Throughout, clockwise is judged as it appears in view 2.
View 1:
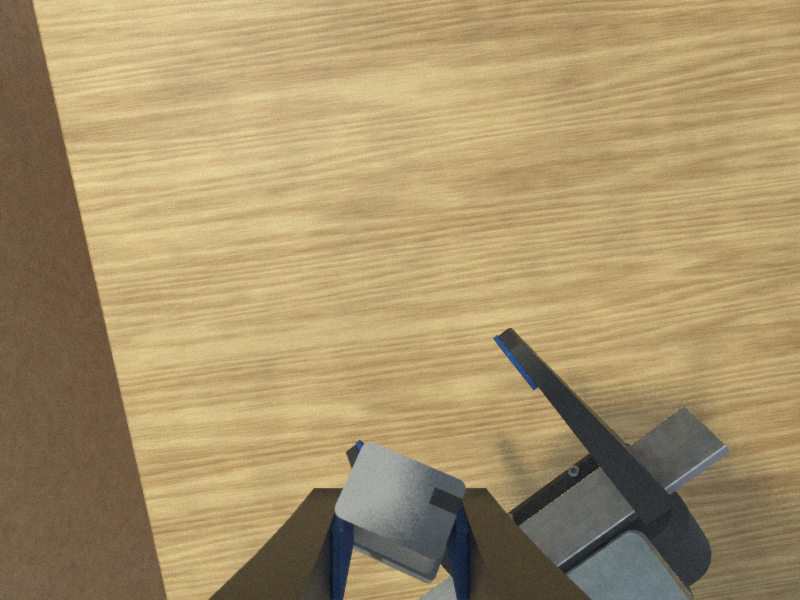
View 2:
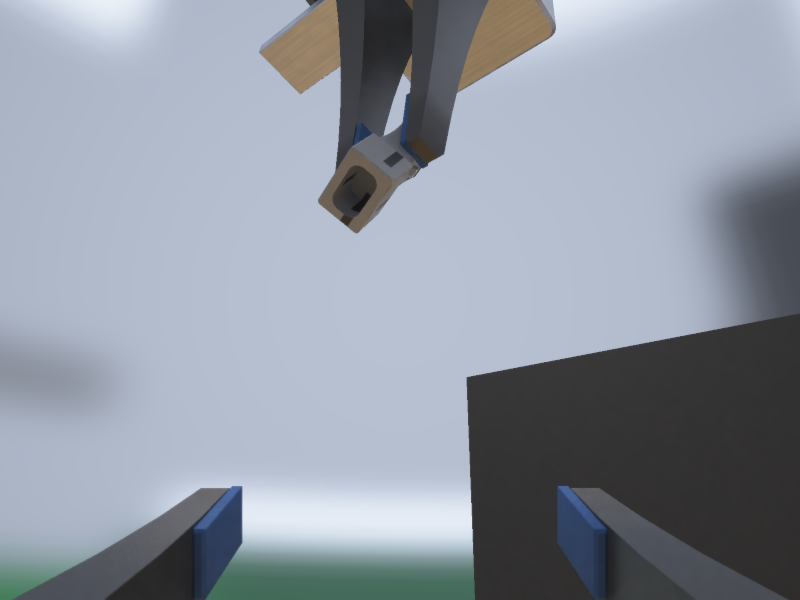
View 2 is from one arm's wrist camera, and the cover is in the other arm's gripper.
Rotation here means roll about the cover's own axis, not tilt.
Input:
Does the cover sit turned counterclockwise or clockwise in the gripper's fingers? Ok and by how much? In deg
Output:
counterclockwise, 23°
